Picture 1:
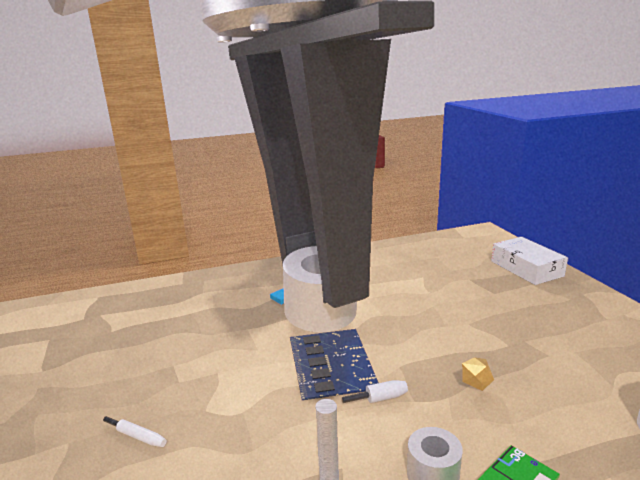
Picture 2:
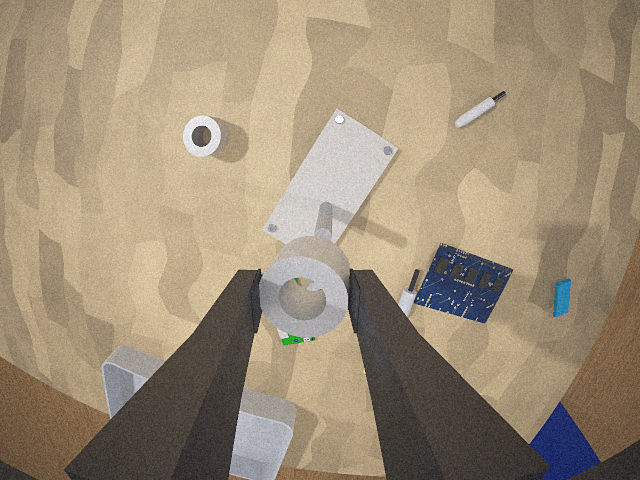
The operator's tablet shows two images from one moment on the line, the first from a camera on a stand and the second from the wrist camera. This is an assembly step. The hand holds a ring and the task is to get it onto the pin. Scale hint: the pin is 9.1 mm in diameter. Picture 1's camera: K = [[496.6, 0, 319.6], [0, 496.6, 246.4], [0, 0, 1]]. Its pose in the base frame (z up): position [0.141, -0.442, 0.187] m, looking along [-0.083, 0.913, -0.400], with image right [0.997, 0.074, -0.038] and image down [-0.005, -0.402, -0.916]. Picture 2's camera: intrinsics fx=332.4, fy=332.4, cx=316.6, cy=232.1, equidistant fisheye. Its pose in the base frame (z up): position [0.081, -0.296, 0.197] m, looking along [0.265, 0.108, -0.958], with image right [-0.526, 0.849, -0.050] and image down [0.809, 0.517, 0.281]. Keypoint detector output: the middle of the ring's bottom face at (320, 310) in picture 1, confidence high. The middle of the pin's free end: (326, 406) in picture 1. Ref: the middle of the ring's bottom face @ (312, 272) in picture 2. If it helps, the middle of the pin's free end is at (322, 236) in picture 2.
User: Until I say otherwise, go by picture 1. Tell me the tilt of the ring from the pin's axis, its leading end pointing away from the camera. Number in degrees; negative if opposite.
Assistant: 4
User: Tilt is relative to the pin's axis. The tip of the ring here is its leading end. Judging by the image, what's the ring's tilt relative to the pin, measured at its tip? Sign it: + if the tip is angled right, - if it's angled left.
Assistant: -2°
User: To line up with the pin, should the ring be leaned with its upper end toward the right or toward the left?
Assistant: Its upper end should be leaned toward the left.
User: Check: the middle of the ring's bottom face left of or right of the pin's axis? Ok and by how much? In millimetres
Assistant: Left, 1 mm
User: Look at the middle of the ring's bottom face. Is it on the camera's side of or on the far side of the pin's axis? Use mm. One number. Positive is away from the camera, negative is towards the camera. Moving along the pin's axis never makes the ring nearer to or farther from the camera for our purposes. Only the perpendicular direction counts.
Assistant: -3
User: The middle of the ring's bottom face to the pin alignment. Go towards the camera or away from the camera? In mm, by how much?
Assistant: Away, 3 mm
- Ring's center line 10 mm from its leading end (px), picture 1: (320, 288)
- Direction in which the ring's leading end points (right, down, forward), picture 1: [0.00, 0.88, 0.47]
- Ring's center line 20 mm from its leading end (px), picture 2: (302, 298)
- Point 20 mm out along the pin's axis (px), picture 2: (321, 250)
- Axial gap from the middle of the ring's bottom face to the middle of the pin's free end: 49 mm
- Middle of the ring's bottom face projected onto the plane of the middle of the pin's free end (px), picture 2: (318, 233)
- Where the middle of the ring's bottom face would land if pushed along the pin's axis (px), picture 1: (324, 410)
